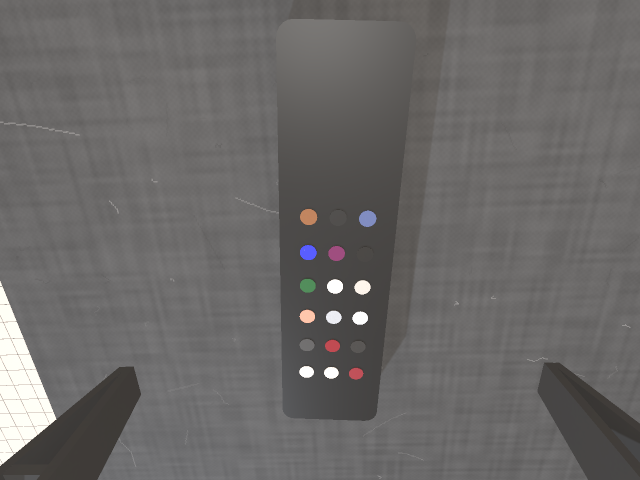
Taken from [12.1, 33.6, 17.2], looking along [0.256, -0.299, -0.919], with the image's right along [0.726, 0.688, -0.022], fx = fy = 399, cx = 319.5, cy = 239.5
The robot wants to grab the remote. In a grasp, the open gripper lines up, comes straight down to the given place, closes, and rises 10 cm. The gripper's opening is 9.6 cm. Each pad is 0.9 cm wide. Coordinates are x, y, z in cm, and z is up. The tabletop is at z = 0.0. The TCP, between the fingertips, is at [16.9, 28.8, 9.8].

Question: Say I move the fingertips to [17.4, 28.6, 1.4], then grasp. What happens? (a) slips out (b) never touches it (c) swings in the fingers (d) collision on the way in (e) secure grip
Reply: e
